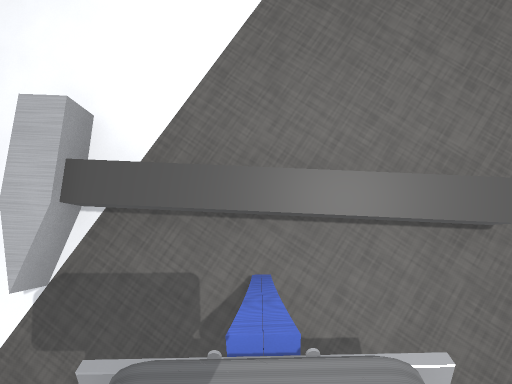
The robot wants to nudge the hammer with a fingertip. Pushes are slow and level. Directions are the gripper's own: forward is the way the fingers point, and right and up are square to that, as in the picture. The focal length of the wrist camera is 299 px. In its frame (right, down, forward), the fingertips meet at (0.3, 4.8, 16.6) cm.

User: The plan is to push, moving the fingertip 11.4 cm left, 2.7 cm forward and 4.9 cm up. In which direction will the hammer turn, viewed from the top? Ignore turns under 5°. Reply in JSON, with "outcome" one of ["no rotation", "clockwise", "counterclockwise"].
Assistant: {"outcome": "no rotation"}

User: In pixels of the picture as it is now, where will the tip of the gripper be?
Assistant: (64, 184)

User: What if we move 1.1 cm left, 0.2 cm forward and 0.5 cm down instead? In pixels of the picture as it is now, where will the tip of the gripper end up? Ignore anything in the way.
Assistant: (242, 283)

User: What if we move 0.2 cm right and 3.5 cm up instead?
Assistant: (263, 219)

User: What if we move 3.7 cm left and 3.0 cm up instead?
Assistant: (189, 231)
